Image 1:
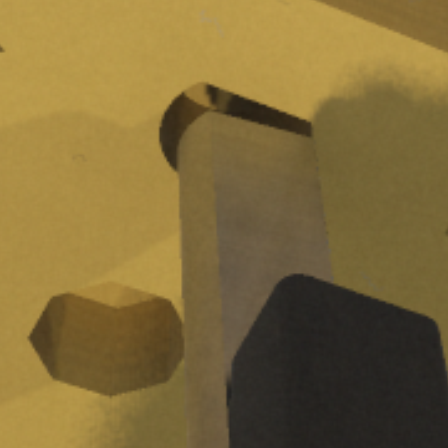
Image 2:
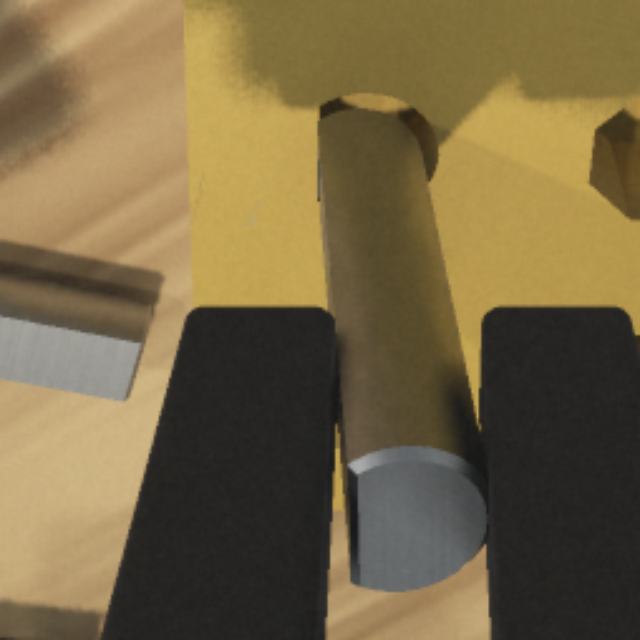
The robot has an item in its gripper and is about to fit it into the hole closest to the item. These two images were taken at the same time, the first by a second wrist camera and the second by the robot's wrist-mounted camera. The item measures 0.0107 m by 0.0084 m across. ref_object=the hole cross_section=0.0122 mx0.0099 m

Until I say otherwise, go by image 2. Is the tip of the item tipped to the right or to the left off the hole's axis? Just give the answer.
left
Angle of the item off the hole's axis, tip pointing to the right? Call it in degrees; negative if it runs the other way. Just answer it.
-4
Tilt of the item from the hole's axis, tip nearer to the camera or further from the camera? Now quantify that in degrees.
further, 5 deg
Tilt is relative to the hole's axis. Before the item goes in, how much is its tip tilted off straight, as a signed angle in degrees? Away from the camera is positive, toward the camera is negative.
+5°
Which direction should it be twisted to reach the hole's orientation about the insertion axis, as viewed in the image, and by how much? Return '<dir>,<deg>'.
clockwise,2
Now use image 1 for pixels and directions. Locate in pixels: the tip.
(246, 146)
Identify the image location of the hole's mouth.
(236, 136)
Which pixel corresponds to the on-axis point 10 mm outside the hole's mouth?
(236, 224)
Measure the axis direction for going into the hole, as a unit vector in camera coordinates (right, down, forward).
[-0.03, -0.51, 0.86]
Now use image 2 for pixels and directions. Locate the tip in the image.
(356, 163)
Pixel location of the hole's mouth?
(364, 154)
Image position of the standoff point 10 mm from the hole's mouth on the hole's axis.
(365, 238)
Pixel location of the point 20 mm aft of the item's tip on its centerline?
(377, 329)
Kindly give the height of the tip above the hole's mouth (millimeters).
2 mm
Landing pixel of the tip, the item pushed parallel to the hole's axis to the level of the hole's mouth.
(355, 149)
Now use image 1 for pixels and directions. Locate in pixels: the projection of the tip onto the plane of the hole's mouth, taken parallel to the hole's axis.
(245, 131)
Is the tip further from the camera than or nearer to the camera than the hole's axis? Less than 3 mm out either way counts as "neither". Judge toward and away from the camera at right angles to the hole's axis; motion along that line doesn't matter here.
neither
